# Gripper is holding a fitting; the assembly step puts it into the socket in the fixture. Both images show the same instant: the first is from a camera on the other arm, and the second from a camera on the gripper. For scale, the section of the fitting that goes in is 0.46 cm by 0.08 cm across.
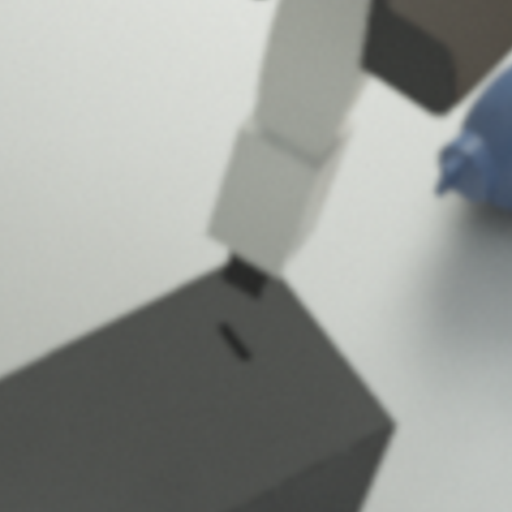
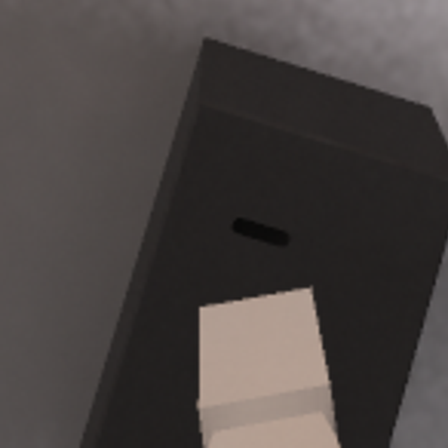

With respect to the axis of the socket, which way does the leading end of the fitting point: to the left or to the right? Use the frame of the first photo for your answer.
left
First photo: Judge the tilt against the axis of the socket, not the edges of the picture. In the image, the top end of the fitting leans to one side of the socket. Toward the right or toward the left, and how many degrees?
Toward the right, 2°
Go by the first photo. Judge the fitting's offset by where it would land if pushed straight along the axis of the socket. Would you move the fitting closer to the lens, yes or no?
No
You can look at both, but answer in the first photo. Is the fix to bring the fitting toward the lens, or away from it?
Away from the lens, 0.8 mm.
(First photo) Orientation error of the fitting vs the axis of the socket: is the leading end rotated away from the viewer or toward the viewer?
toward
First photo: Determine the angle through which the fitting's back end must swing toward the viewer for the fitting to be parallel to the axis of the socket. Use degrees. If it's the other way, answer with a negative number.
2
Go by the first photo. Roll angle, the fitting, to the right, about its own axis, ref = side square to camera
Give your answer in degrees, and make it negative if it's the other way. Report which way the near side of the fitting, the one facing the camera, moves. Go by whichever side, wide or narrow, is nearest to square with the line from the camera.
-14
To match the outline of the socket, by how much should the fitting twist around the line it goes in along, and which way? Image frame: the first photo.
Clockwise, 26°.
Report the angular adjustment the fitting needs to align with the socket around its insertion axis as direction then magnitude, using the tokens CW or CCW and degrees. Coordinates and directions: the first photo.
CW 26
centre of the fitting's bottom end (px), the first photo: [240, 287]
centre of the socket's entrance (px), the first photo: [234, 342]
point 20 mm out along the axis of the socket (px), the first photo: [262, 239]
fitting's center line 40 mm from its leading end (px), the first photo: [328, 36]
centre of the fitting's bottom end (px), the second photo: [258, 300]
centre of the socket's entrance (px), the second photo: [261, 232]
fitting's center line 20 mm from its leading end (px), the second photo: [268, 406]
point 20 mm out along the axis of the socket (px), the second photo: [264, 330]
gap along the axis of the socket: 11.9 mm
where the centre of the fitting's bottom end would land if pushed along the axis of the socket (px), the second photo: [256, 244]
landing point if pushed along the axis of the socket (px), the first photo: [225, 346]
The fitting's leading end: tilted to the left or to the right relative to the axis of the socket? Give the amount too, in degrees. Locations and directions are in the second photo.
left, 1°
